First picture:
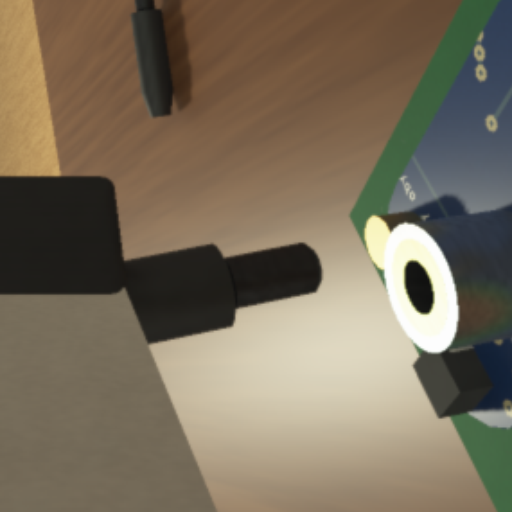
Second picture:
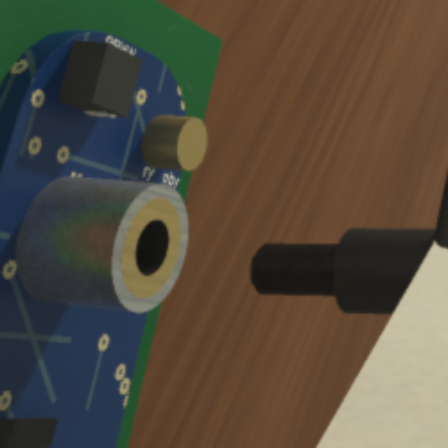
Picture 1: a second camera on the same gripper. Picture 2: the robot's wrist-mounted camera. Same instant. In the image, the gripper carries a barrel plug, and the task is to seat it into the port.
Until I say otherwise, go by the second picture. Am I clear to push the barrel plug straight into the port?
Not yet. Tilt the barrel plug's rear end 4° toward the bottom of the picture, pivoting on its tip. Move the barrel plug 1.1 mm toward the top of the picture and 4.0 mm nearer to the camera. Then guide it straight in.
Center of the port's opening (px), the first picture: (418, 287)
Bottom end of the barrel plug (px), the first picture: (314, 266)
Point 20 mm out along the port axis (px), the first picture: (252, 316)
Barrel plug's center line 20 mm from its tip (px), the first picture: (140, 301)
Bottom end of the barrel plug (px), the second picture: (258, 268)
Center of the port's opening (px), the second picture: (152, 247)
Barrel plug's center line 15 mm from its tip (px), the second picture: (384, 270)
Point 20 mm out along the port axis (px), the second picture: (316, 264)
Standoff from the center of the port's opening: 11.2 mm
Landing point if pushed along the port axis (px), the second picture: (170, 259)
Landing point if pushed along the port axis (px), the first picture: (404, 251)
